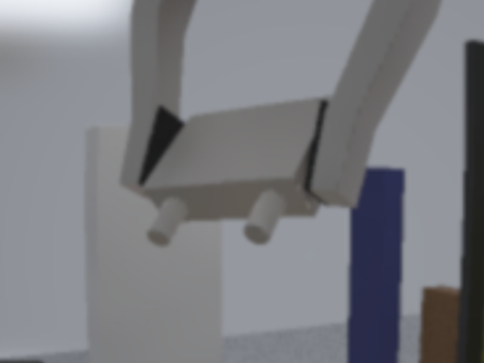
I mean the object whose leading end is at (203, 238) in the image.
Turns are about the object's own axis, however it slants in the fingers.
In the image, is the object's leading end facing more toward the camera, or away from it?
toward
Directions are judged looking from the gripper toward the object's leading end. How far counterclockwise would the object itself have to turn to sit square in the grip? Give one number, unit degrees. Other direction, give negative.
+5.8
